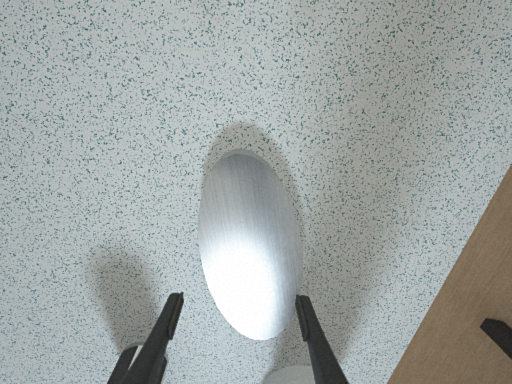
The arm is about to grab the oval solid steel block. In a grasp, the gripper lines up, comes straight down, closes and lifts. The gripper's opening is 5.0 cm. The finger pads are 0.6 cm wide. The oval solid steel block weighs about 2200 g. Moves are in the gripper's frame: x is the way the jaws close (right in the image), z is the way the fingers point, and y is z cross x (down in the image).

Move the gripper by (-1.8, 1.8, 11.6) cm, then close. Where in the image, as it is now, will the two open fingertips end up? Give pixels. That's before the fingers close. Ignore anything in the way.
(193, 219) and (250, 221)

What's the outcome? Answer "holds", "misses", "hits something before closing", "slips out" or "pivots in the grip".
hits something before closing
